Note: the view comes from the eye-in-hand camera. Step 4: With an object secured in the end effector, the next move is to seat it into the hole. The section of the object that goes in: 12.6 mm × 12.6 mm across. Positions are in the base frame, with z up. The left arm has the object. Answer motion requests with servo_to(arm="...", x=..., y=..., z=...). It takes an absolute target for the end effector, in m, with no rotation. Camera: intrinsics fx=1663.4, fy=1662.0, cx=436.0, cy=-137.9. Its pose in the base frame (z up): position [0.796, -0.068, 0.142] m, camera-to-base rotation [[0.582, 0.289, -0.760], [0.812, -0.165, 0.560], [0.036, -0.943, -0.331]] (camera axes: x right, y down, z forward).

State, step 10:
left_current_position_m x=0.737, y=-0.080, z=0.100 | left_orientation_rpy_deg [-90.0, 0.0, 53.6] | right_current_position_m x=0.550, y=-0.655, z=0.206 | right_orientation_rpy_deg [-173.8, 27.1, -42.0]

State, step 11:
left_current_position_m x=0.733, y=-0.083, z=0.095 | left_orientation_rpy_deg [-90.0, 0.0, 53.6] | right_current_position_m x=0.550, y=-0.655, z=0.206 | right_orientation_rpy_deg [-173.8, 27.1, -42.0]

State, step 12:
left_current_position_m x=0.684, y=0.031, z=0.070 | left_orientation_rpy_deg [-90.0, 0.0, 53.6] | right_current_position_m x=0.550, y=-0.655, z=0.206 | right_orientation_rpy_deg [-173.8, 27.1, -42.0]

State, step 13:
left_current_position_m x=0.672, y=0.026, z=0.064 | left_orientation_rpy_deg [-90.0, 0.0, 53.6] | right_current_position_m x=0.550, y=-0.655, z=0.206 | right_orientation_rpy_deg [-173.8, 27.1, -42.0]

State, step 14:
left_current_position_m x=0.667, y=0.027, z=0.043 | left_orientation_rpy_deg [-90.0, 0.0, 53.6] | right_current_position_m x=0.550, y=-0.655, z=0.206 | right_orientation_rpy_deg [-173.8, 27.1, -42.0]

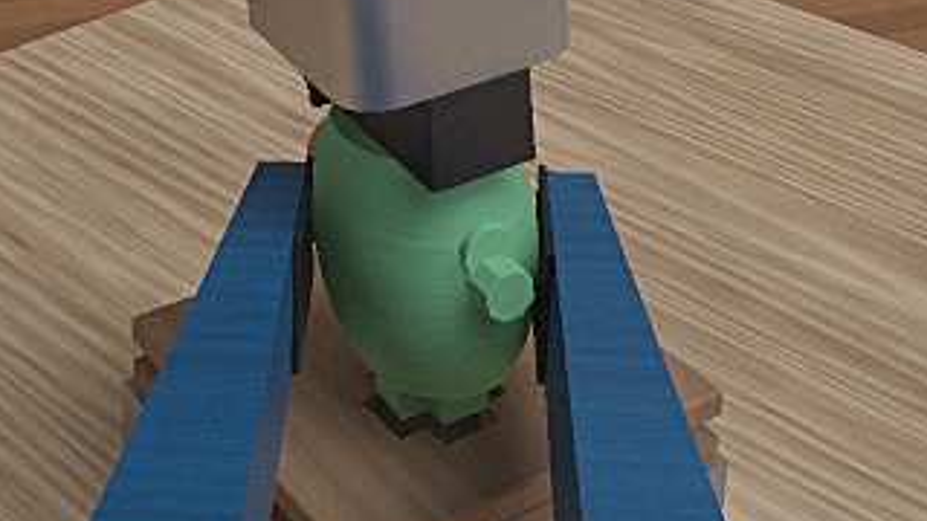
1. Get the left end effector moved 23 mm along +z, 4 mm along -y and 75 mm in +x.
servo_to(arm="left", x=0.742, y=0.023, z=0.066)
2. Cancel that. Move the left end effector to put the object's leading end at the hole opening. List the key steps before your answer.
Now at x=0.667, y=0.027, z=0.043
Move by x=-0.002, y=0.001, z=-0.003
x: 0.667 - 0.002 = 0.665
y: 0.027 + 0.001 = 0.028
z: 0.043 - 0.003 = 0.040
Final answer: servo_to(arm="left", x=0.665, y=0.028, z=0.040)
